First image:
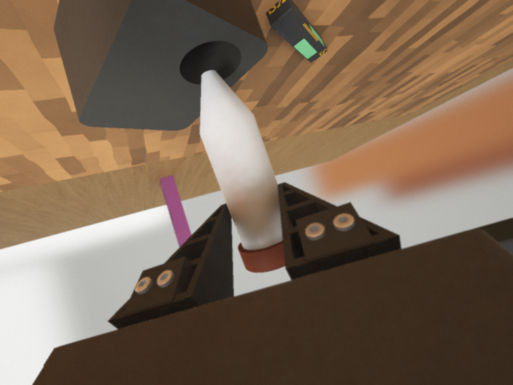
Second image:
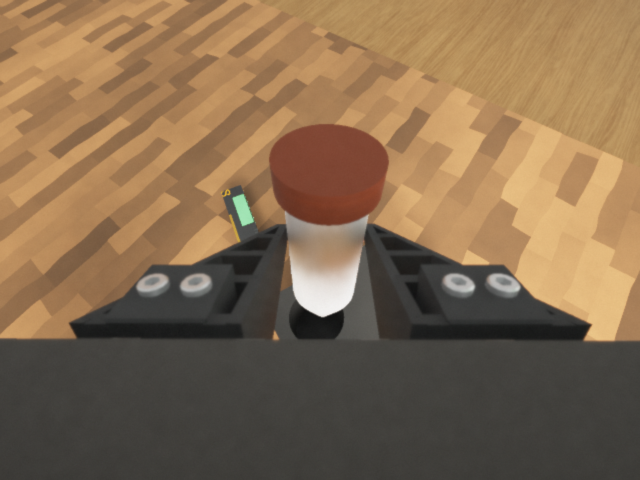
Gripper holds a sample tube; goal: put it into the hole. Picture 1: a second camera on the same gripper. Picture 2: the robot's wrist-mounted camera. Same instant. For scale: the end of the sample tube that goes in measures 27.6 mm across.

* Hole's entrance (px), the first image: [211, 65]
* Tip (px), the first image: [208, 73]
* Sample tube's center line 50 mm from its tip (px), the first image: [245, 174]
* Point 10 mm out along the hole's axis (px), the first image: [218, 85]
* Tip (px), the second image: [322, 310]
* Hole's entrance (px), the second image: [316, 317]
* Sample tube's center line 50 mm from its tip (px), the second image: [324, 252]
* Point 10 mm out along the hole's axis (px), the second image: [315, 312]
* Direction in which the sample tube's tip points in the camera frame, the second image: [-0.01, 0.63, 0.78]
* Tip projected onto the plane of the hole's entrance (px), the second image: [322, 310]
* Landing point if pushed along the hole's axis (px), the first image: [207, 71]

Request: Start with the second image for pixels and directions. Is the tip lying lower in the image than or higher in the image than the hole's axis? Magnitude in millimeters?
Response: Higher, 3 mm

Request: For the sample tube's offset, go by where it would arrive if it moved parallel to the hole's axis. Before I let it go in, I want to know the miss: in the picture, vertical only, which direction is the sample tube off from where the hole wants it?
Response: Up

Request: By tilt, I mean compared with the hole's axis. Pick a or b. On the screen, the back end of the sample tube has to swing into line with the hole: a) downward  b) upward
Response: a

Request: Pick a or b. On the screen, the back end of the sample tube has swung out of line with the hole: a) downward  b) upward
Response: b

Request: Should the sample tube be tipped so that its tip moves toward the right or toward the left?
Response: Its tip should move toward the right.

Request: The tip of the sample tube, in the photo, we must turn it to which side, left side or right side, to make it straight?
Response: right
